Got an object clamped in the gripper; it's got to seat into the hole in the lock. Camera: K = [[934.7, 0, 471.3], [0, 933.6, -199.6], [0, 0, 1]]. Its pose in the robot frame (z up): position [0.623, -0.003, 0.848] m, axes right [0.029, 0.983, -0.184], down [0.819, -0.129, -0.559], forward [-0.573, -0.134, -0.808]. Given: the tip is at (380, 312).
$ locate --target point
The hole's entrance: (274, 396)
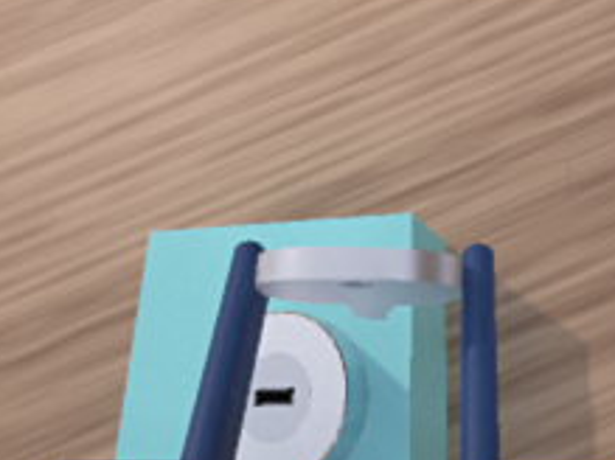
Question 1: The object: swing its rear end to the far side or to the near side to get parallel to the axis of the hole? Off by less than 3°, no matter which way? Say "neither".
Far side

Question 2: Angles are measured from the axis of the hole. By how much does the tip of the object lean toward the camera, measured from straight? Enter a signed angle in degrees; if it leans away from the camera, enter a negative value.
-12°

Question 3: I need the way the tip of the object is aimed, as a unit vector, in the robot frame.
[-0.01, -0.20, -0.98]

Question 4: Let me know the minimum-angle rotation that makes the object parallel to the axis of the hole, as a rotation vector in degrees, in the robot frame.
[12, -1, 0]

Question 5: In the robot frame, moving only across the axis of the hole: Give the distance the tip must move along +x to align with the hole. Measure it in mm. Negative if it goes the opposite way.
9.2

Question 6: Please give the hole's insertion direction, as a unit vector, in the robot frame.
[0.00, 0.00, -1.00]

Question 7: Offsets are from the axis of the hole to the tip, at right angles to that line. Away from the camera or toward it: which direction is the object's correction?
Away from the camera.

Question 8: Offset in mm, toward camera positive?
19.4 mm

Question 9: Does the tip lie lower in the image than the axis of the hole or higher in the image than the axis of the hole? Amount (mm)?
Higher, 14.3 mm

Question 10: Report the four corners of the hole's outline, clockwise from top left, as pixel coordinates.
(254, 389), (294, 387), (293, 404), (253, 406)

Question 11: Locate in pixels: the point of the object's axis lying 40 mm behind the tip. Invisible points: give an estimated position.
(359, 272)

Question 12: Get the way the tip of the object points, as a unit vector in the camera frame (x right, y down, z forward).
[-0.02, 0.56, 0.83]

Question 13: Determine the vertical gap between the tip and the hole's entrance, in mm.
17.7 mm

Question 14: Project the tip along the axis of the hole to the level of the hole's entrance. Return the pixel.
(408, 324)
